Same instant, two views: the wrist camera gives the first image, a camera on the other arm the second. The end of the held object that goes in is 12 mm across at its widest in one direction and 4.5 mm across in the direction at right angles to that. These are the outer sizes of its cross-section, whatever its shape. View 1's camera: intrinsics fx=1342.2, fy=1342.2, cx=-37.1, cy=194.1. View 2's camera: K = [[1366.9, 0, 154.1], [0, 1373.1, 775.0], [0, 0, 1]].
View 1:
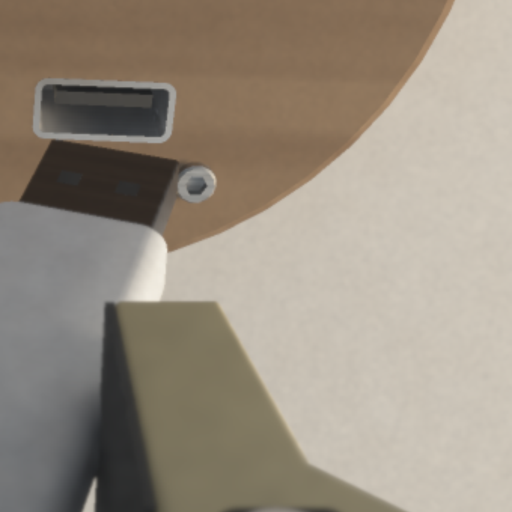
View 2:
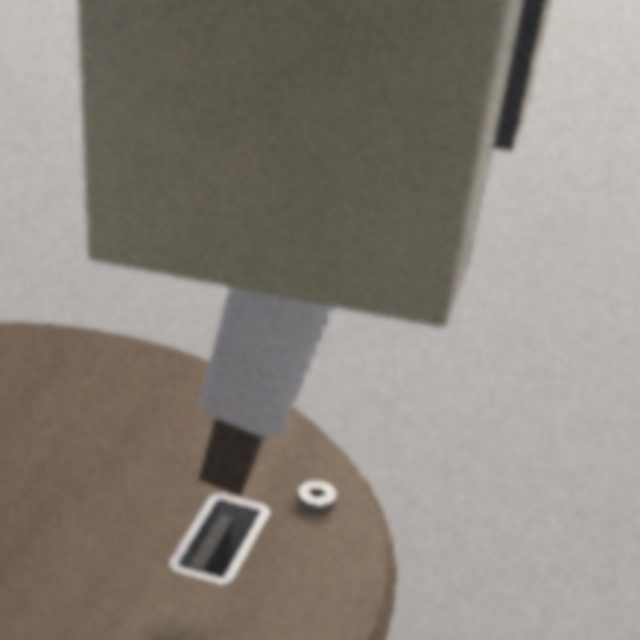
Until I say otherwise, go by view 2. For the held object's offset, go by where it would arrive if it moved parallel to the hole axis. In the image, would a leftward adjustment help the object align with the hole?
Yes
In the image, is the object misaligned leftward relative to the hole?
No
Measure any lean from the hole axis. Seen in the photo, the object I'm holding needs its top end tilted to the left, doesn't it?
Yes
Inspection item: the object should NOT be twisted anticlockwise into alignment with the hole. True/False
True
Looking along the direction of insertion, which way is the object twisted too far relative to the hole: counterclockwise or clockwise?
counterclockwise
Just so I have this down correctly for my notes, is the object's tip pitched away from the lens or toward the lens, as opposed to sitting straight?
Away
